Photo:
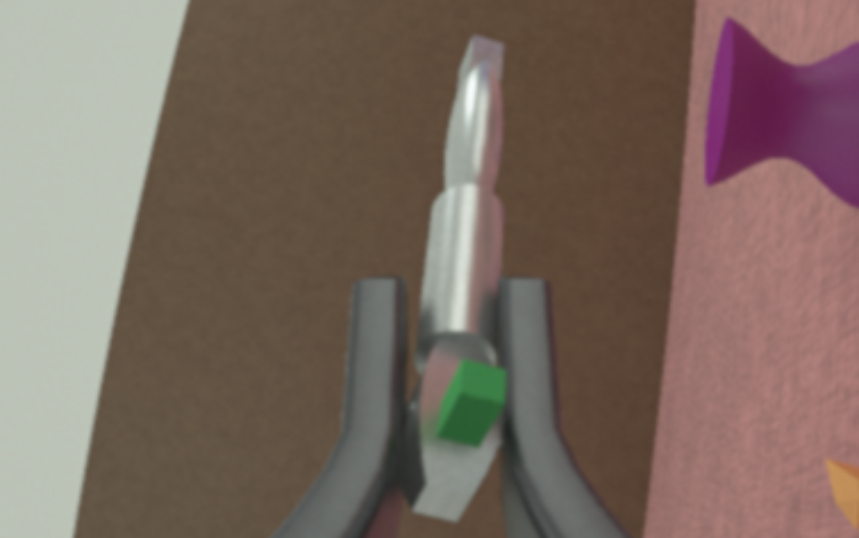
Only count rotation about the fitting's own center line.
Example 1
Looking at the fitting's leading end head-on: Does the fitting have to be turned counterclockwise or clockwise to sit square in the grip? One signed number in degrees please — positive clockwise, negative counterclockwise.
+18
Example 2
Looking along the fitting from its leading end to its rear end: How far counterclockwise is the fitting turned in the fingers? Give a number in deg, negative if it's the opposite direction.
+18
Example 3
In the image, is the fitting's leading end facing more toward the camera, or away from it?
Away
